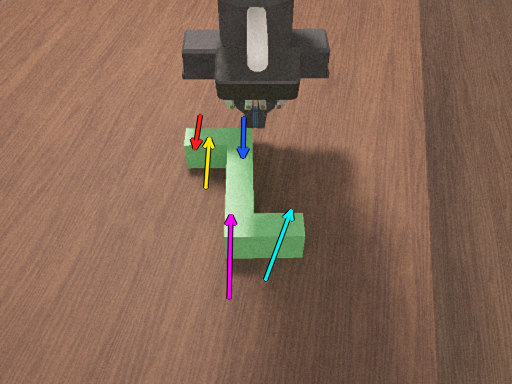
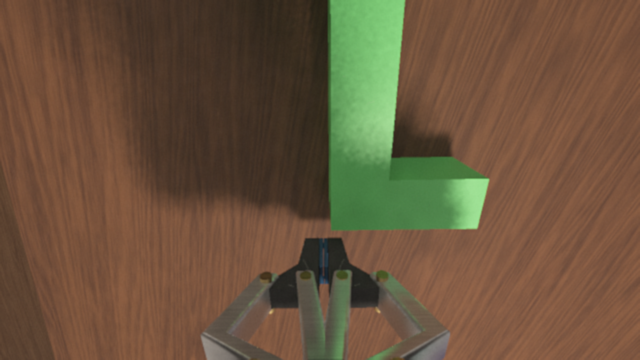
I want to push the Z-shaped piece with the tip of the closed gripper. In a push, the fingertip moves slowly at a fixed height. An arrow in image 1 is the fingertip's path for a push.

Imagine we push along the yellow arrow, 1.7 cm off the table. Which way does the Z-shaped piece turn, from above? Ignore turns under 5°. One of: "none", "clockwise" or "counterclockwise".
clockwise
